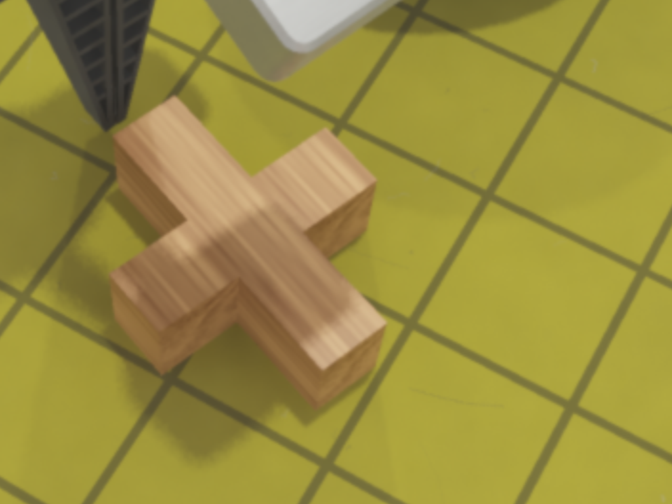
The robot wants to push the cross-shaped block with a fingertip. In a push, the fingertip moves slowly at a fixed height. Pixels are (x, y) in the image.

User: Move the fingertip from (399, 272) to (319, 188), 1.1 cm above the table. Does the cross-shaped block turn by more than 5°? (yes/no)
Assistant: yes
